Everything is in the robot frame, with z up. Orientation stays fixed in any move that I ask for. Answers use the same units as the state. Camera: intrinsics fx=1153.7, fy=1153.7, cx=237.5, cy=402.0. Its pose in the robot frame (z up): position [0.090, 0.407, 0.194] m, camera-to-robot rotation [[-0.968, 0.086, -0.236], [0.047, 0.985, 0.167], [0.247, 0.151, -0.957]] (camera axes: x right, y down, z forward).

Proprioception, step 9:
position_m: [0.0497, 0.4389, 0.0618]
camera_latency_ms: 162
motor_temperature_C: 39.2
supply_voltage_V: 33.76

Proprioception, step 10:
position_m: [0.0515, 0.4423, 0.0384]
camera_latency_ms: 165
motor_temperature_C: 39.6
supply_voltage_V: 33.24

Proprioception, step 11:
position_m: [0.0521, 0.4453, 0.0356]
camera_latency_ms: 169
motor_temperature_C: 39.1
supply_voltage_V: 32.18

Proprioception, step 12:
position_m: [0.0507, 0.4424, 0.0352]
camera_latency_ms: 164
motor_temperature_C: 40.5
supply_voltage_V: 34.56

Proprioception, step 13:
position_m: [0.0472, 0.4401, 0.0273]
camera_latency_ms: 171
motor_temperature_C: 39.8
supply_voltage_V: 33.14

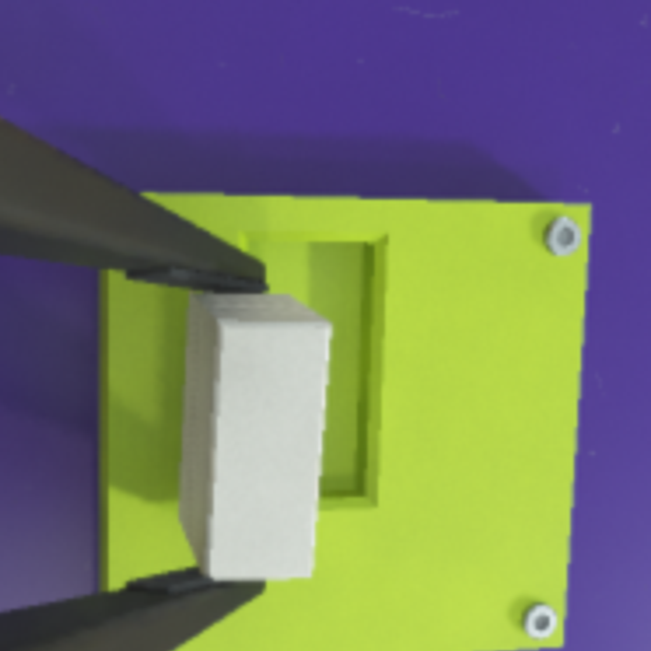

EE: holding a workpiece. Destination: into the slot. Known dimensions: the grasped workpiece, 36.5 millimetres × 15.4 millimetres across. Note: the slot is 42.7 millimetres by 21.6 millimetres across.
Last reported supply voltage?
33.14 V
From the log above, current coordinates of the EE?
[0.0472, 0.4401, 0.0273]
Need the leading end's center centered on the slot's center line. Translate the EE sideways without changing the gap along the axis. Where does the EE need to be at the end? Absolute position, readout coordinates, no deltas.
[0.0326, 0.4365, 0.0273]
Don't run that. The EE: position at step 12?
[0.0507, 0.4424, 0.0352]
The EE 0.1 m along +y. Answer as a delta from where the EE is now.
[0.0000, 0.1000, 0.0000]
